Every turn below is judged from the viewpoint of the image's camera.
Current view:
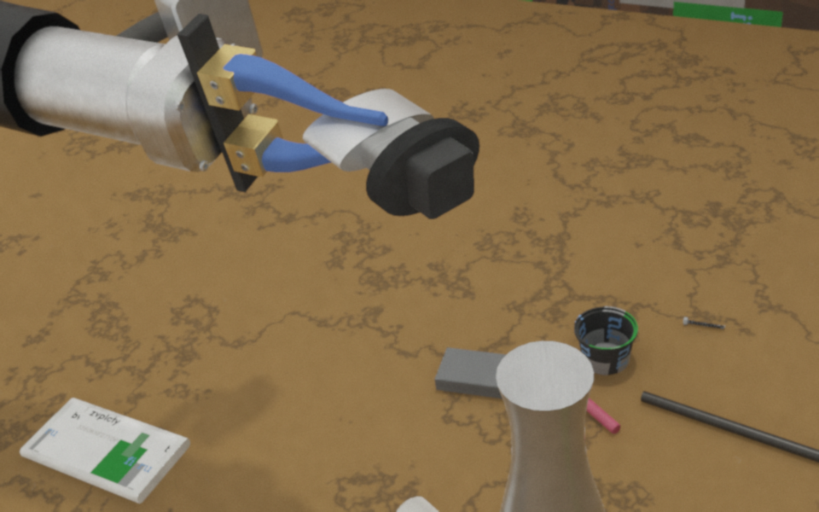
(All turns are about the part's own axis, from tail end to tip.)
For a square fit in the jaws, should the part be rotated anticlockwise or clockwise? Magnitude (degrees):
anticlockwise, 6 degrees
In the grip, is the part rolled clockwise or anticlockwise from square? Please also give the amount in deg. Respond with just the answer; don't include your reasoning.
clockwise, 6 degrees
